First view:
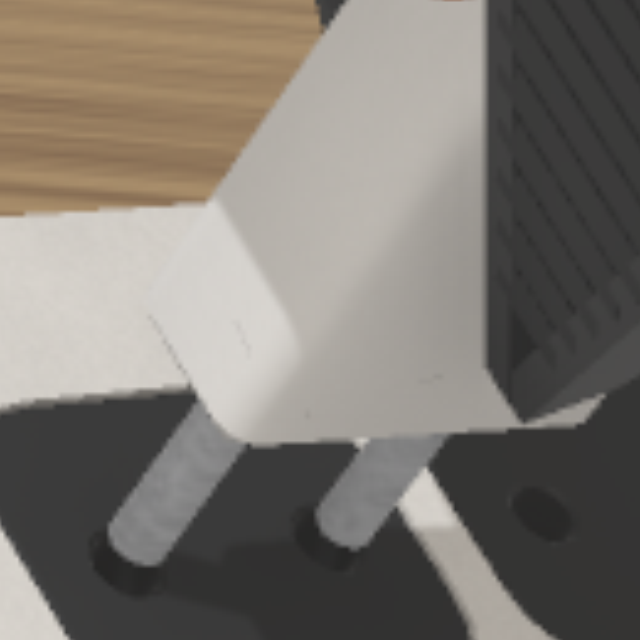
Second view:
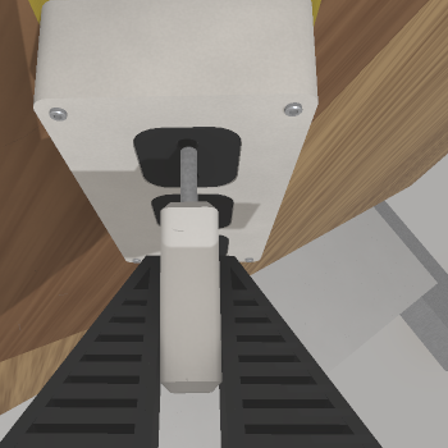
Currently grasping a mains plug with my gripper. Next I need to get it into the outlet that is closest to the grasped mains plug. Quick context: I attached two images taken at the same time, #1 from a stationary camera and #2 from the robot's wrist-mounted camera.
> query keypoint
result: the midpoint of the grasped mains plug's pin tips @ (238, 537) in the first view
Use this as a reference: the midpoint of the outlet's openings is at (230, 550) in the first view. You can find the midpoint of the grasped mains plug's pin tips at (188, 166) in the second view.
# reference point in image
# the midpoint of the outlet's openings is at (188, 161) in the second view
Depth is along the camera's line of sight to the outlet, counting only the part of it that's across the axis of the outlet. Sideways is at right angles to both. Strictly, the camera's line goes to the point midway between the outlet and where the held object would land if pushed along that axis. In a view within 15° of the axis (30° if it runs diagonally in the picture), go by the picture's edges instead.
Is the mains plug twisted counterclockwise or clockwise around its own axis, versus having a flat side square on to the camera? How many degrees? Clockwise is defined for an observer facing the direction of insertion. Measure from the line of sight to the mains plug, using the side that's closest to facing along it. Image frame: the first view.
clockwise, 35°
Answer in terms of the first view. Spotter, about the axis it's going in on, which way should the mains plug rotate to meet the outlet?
Counterclockwise
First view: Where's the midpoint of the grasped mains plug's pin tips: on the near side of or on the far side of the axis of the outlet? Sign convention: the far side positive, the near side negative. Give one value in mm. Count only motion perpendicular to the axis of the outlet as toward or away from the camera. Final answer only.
0
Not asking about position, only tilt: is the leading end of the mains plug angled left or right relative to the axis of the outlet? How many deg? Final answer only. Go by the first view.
right, 1°
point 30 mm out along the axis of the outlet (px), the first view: (441, 270)
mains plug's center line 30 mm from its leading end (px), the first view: (448, 251)
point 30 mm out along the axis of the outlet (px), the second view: (188, 261)
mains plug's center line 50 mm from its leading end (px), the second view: (190, 339)
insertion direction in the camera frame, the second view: [0.00, -0.97, 0.23]
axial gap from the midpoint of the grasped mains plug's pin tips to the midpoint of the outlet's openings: 2 mm
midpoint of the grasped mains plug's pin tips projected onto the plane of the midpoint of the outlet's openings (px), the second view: (188, 161)
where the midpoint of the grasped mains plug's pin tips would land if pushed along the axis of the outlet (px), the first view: (228, 550)
